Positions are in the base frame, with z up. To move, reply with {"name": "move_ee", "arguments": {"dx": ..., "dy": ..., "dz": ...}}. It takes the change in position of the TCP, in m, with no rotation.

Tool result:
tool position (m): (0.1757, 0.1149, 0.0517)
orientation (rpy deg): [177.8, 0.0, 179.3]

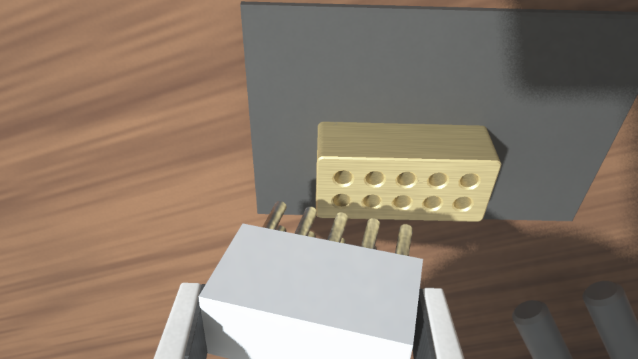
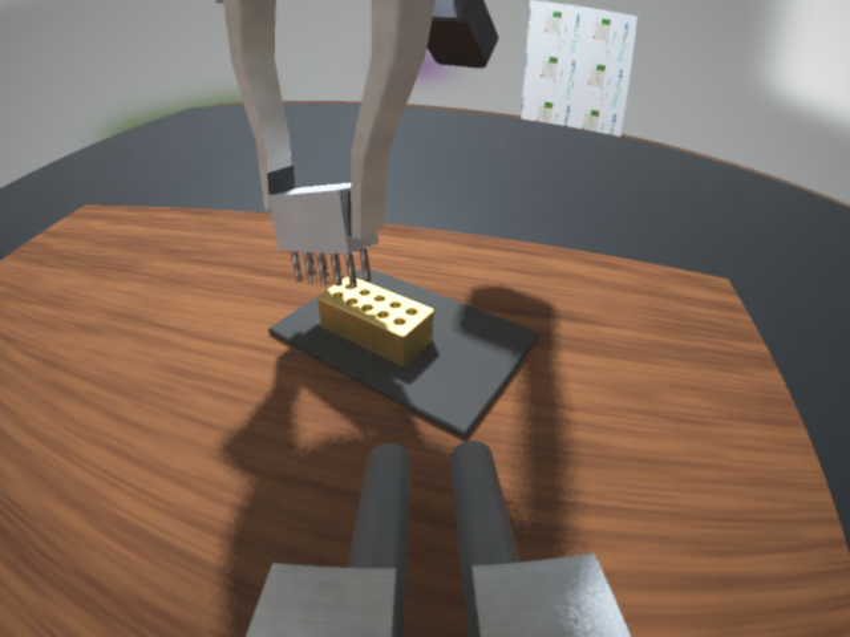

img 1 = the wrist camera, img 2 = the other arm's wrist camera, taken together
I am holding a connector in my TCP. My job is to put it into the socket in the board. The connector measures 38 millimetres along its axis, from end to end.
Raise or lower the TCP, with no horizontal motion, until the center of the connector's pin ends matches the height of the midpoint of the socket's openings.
{"name": "move_ee", "arguments": {"dx": 0.0000, "dy": 0.0000, "dz": -0.0080}}
